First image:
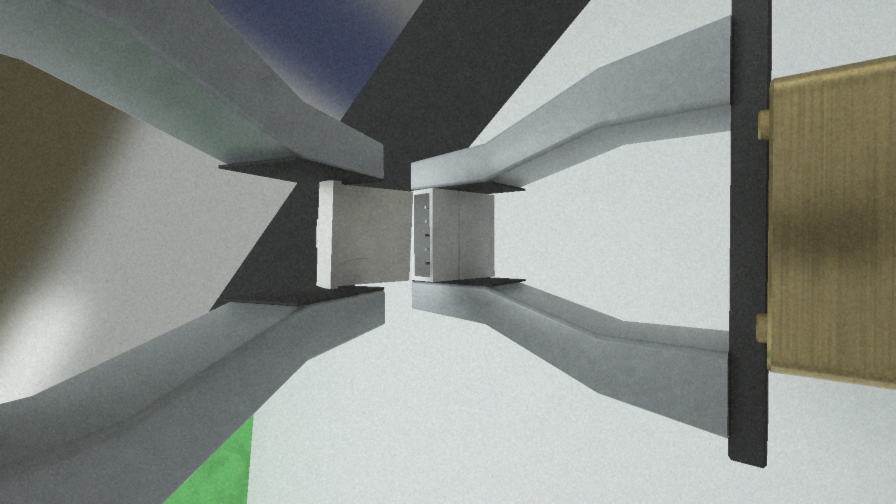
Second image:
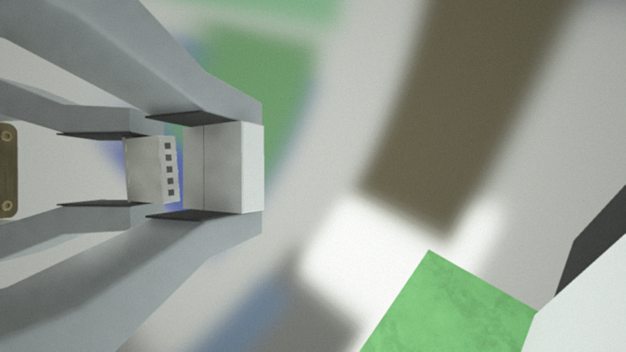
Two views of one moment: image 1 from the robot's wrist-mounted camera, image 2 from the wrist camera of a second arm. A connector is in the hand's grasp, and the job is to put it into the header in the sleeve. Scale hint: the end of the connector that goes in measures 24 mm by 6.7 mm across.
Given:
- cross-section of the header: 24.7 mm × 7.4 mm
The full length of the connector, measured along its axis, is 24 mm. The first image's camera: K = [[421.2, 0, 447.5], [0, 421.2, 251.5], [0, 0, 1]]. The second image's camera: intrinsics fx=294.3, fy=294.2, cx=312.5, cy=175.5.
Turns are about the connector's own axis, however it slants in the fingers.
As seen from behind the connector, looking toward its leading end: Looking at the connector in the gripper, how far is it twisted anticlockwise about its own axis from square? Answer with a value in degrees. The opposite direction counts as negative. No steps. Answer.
-5
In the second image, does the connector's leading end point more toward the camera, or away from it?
toward
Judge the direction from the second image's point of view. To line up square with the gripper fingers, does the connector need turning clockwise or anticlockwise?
clockwise
